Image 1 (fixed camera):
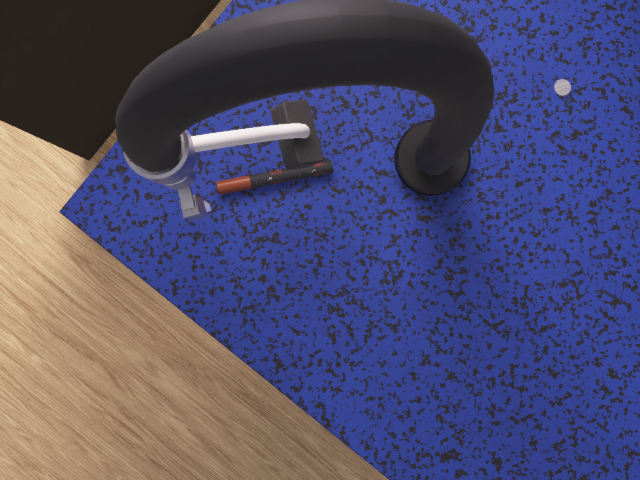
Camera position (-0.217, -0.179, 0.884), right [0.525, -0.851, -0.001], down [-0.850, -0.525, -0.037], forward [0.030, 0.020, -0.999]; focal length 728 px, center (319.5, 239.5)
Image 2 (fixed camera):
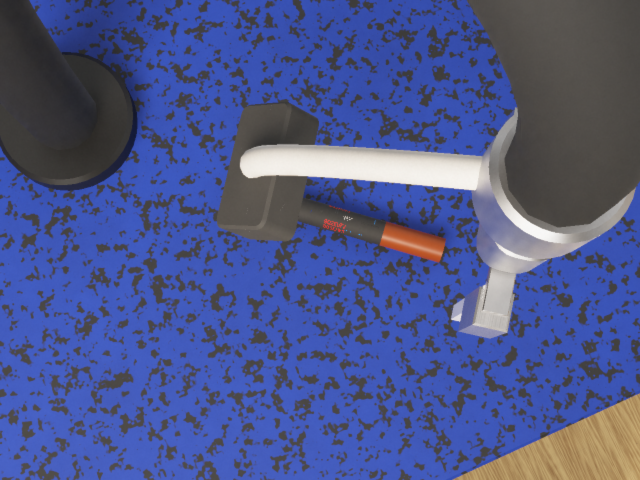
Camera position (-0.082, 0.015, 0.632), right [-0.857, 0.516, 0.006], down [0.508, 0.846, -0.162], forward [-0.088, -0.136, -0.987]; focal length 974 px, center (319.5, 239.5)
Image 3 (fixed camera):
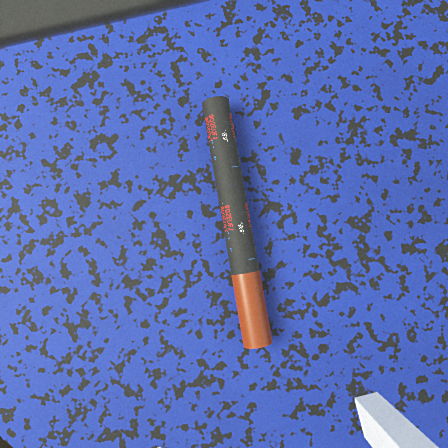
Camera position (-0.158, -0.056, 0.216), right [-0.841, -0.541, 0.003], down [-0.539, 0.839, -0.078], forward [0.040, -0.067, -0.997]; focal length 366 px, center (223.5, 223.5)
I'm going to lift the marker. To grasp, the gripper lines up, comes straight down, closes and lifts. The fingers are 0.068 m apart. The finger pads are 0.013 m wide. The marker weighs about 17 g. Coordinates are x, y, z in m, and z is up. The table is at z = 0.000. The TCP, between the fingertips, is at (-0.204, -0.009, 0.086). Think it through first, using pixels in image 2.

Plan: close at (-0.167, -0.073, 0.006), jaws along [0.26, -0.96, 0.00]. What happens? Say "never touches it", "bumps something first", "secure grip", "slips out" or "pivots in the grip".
Open fingertips: (318, 179) and (393, 249)
Their height above the table: 0.006 m
Way in: a finger hits the marker at (402, 240).
Answer: bumps something first
